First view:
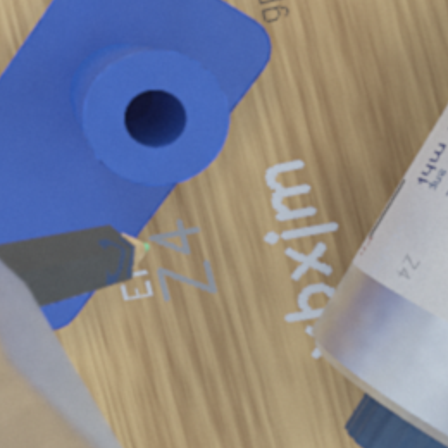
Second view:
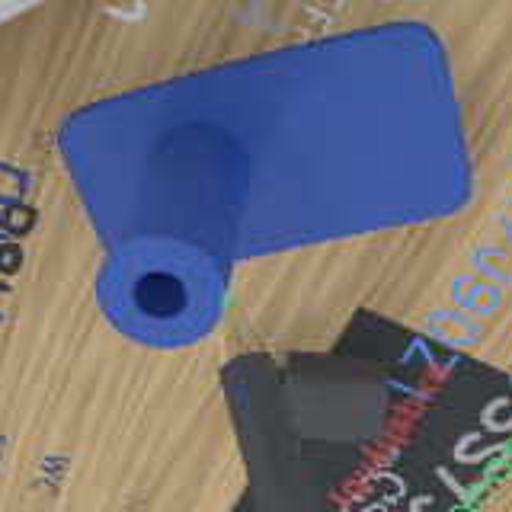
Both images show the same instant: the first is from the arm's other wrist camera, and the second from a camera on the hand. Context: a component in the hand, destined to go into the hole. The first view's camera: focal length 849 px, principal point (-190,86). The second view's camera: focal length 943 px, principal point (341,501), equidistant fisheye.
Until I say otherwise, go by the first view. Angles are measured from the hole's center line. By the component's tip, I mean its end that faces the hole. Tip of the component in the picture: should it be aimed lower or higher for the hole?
higher
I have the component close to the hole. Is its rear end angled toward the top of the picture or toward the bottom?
Top
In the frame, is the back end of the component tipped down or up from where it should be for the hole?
up
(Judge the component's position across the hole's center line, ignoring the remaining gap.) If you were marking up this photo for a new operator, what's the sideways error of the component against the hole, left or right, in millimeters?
Left, 3.1 mm
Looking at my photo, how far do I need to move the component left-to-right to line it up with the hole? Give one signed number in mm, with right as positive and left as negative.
+3.1 mm
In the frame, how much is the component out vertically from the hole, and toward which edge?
18.0 mm, toward the bottom edge
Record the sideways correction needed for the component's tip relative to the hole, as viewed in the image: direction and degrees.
Left, 29°
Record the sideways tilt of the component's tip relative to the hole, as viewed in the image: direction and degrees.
Right, 29°
